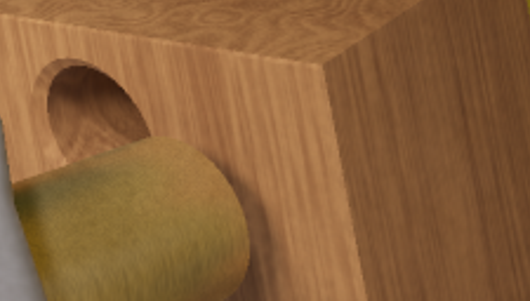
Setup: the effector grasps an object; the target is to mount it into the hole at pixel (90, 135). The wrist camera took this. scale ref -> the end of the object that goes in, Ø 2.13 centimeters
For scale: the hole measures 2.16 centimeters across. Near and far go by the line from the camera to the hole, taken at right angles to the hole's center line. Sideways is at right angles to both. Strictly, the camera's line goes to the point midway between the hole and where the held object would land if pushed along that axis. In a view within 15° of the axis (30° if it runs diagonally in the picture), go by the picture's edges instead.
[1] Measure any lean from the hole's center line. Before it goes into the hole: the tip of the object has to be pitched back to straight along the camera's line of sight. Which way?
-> Toward the lens
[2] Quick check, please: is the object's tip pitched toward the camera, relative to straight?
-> No
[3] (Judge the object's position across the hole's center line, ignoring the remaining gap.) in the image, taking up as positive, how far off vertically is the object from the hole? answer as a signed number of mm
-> -15 mm
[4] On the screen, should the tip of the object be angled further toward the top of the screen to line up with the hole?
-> Yes
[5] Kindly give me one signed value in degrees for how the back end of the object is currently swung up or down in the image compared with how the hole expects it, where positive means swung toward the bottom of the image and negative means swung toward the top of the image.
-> -7°
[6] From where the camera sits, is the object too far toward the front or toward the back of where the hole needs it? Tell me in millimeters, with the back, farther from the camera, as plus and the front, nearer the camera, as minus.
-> -17 mm
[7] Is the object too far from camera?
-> No
